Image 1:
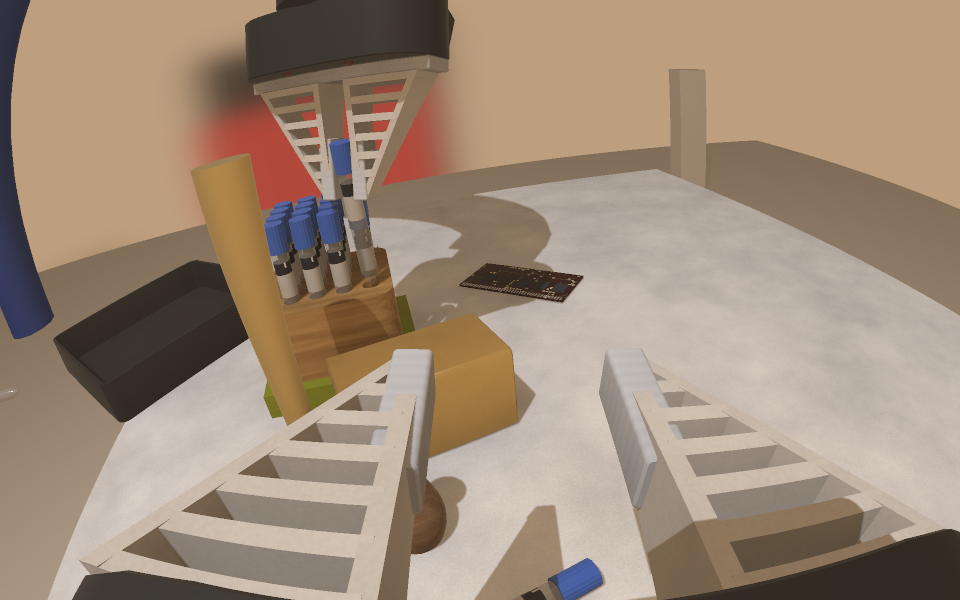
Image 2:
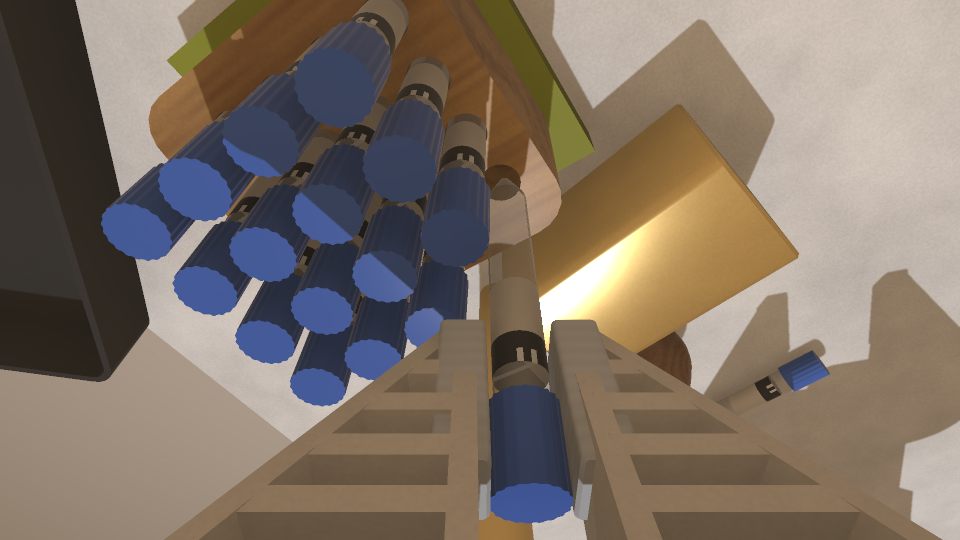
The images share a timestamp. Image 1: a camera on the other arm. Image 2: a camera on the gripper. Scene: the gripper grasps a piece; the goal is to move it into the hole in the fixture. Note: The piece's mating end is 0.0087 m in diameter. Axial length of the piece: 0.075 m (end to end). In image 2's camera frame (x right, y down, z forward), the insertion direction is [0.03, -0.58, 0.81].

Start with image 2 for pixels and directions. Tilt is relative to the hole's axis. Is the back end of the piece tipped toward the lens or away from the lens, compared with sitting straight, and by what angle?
Away from the lens, 5.4°

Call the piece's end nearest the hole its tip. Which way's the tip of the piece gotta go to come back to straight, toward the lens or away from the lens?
Away

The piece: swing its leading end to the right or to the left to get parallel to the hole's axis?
right

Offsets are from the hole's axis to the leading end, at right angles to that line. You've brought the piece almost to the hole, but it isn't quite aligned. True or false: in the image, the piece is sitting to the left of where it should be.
False

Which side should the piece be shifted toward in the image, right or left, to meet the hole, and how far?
Left, 0.9 mm

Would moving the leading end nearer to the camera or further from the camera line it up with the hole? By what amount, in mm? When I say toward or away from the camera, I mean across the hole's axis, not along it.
further, 0.4 mm

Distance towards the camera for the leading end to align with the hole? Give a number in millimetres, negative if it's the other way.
-0.4

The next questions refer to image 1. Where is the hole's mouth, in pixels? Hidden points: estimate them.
(371, 284)

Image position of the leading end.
(372, 283)

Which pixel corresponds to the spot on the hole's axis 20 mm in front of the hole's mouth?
(363, 248)

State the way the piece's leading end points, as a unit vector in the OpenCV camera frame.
[0.11, 0.84, 0.53]

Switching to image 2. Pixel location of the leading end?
(504, 181)

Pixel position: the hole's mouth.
(500, 182)

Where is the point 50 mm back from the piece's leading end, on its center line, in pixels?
(518, 350)

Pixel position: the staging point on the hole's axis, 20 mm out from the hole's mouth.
(501, 229)

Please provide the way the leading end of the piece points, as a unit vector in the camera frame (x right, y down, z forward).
[0.00, -0.65, 0.76]

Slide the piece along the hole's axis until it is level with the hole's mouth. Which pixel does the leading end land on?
(504, 181)

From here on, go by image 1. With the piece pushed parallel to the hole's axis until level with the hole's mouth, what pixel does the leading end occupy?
(372, 283)

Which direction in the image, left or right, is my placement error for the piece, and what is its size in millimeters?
Right, 1.0 mm
